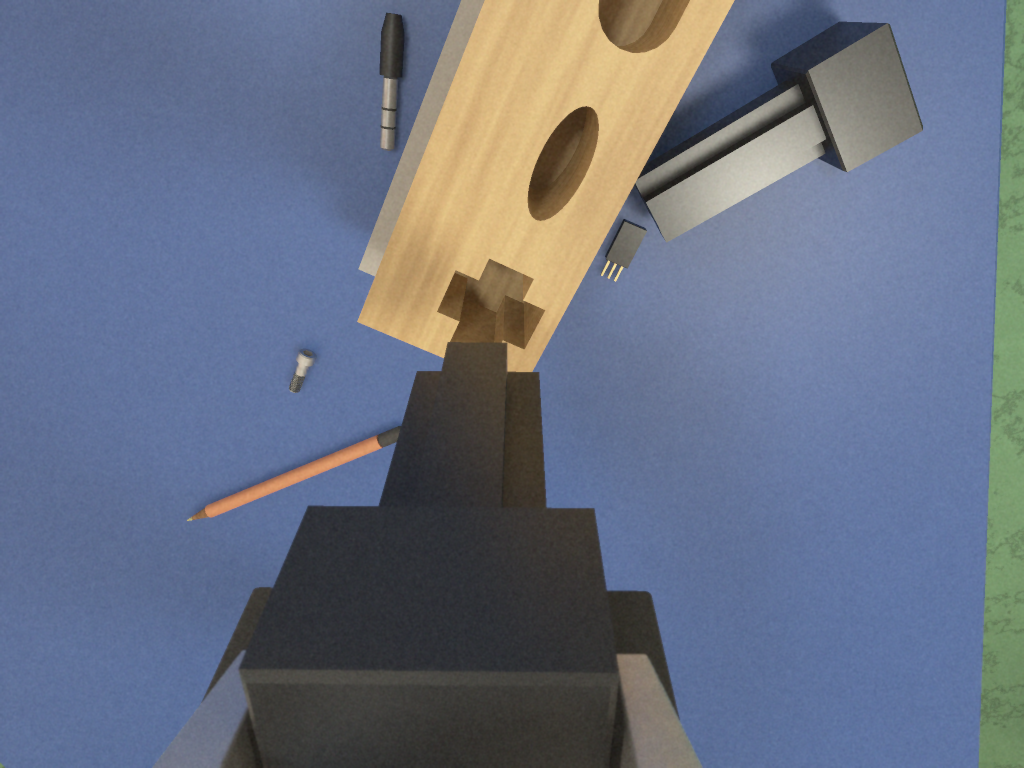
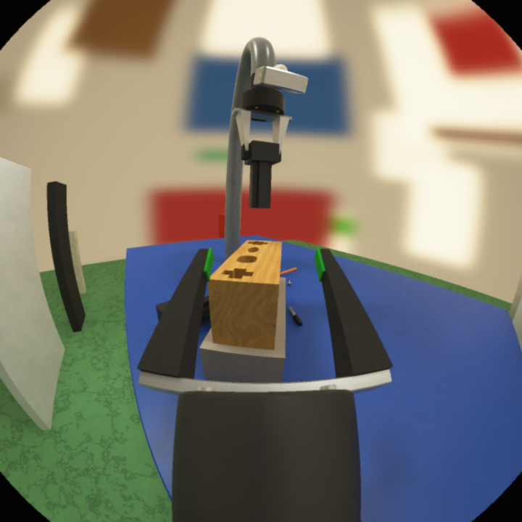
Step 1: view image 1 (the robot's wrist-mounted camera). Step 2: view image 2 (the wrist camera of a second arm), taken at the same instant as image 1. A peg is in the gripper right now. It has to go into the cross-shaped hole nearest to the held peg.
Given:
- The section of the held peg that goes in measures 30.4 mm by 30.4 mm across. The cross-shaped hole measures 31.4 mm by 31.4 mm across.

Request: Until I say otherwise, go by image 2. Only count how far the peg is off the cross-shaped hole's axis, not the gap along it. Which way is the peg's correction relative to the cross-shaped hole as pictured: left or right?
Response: Left

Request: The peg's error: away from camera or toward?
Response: Away from the camera.
